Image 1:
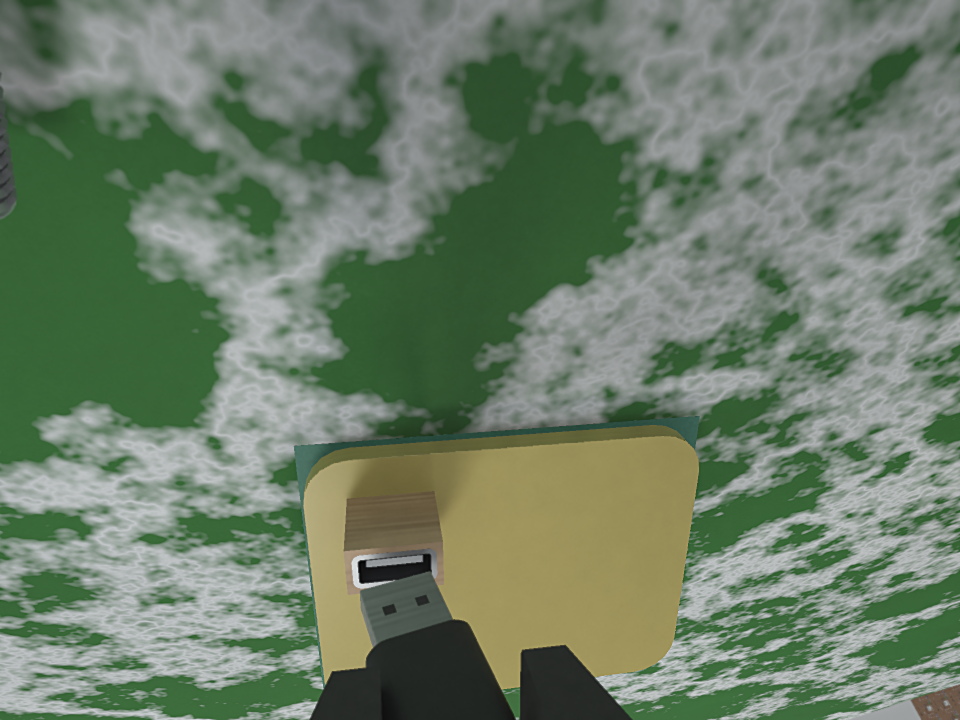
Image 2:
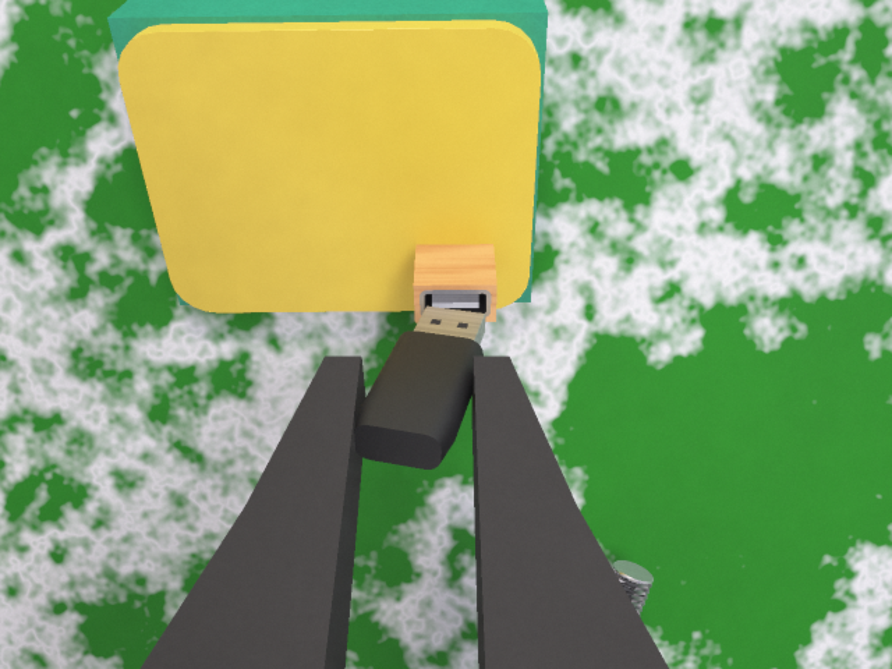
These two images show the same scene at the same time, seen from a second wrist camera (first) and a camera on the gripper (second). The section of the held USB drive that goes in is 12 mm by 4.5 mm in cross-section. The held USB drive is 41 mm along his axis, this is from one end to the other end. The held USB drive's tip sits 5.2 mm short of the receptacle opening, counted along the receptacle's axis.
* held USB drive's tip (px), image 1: (396, 589)
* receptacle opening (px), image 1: (395, 568)
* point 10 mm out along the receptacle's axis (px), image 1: (397, 610)
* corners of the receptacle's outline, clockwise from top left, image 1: (357, 560), (431, 552), (431, 576), (359, 584)
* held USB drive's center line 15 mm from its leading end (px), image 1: (424, 663)
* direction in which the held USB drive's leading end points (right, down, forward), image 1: [-0.38, -0.42, 0.82]
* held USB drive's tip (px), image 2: (455, 319)
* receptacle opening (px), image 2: (455, 304)
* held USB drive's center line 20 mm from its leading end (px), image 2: (430, 375)
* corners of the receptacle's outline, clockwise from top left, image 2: (424, 294), (486, 293), (486, 313), (424, 314)
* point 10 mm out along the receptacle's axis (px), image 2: (455, 333)
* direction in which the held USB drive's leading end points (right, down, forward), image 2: [0.24, -0.51, 0.83]
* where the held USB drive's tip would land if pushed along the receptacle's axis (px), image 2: (455, 303)
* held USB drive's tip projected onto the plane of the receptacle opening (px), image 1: (394, 568)
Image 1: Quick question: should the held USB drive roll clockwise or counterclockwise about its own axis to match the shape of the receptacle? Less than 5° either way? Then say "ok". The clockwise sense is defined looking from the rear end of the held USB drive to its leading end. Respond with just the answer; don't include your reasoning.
ok
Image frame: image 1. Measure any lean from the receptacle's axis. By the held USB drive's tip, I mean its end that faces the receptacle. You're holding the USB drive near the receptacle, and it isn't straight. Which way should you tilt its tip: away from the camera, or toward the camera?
away
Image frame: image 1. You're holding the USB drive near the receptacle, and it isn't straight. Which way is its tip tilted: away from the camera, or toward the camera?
toward
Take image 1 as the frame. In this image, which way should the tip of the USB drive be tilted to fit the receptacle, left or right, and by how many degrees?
Right, 14 degrees
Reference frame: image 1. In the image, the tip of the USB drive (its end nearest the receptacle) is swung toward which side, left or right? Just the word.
left
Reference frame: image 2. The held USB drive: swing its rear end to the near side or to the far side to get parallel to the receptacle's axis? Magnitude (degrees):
5° to the far side
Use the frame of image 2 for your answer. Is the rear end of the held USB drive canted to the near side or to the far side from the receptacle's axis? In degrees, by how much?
5° to the near side
